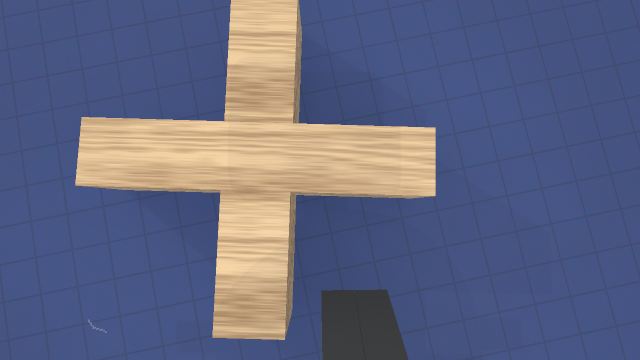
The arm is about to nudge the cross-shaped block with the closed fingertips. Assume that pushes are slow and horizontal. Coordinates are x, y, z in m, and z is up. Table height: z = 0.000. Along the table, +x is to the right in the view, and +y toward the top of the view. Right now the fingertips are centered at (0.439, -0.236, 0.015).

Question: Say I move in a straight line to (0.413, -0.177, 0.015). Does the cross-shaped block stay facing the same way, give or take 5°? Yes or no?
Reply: No
